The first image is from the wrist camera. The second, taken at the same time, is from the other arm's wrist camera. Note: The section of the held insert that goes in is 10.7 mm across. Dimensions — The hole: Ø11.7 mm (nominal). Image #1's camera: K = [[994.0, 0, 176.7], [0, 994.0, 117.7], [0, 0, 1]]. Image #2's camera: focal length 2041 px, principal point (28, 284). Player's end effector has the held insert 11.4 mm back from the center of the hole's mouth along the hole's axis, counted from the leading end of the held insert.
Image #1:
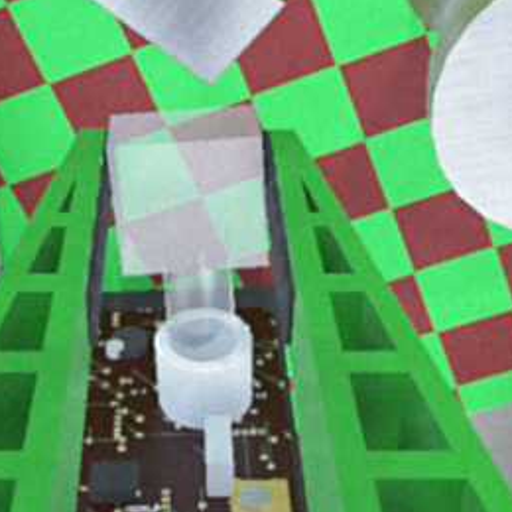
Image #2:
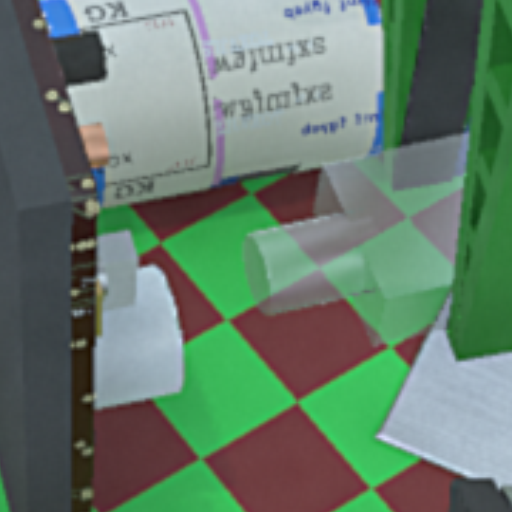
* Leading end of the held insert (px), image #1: (200, 314)
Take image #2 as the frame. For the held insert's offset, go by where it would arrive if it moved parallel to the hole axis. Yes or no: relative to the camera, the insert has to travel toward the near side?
No
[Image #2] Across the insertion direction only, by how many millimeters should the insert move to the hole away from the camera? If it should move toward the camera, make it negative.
+6 mm
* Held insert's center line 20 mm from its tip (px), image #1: (191, 209)
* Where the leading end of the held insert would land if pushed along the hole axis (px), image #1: (202, 368)
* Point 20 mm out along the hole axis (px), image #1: (200, 242)
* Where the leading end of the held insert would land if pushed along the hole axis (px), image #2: (170, 291)
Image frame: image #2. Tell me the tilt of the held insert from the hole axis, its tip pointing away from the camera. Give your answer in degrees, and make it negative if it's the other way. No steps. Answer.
-2
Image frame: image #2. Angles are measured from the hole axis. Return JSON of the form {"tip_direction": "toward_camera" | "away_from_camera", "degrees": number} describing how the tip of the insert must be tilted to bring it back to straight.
{"tip_direction": "away_from_camera", "degrees": 2}
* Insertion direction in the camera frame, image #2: [-0.97, 0.19, -0.12]
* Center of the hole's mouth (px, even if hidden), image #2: (168, 328)
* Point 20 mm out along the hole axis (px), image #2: (316, 298)
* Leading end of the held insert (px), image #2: (256, 274)
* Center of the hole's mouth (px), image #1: (203, 337)
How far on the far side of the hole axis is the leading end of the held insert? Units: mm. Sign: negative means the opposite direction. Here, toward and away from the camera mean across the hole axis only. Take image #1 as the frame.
-8
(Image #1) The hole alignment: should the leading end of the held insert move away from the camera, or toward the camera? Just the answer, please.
Away
